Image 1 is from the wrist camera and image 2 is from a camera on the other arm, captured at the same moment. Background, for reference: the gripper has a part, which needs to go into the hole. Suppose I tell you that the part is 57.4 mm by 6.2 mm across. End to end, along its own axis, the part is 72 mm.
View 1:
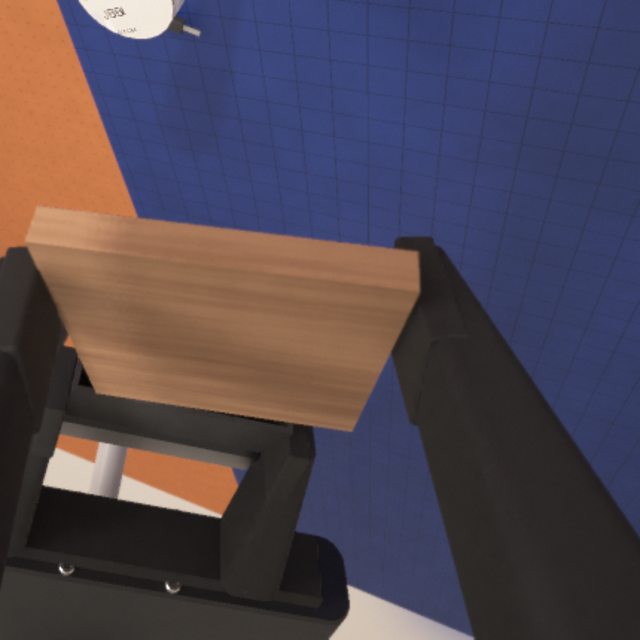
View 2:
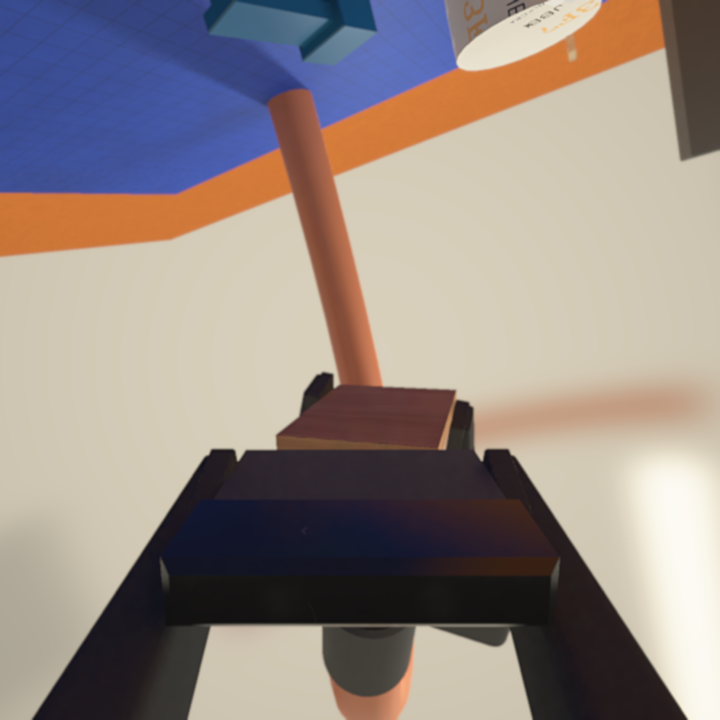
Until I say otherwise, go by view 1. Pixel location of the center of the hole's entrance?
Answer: [186, 393]
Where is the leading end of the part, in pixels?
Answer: [223, 398]
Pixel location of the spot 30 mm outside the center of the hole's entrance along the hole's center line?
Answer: [214, 363]
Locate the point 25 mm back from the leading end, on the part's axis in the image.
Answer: [222, 359]
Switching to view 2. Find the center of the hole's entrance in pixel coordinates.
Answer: [359, 466]
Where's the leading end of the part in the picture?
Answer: [353, 449]
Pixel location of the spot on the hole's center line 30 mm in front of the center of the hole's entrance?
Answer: [359, 430]
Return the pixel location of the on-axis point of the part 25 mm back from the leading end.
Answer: [371, 425]
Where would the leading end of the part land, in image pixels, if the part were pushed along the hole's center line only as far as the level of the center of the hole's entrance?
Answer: [351, 494]
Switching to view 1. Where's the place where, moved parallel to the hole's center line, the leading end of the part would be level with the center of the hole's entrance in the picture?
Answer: [190, 427]
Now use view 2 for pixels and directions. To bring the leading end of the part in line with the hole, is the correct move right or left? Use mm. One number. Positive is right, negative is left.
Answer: 2.1
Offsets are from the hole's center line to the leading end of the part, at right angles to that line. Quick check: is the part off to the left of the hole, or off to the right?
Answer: It's off to the left.
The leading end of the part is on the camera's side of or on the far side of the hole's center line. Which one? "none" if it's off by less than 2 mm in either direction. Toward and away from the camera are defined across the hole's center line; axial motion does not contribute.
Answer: far side
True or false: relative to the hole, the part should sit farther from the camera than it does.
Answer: False
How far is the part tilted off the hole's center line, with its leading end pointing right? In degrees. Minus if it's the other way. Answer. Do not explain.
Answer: -15.7
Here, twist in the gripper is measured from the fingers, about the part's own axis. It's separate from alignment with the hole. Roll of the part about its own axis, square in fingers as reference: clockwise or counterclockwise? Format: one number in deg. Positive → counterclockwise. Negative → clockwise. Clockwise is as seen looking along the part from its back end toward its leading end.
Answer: -9.4
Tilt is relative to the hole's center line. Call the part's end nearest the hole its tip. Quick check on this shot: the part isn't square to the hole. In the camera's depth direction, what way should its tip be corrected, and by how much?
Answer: Toward the camera, 2.2°
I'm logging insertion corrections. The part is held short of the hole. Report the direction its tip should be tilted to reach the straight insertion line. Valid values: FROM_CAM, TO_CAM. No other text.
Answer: TO_CAM
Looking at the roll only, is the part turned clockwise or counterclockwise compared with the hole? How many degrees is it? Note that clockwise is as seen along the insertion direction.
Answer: 1.4° clockwise
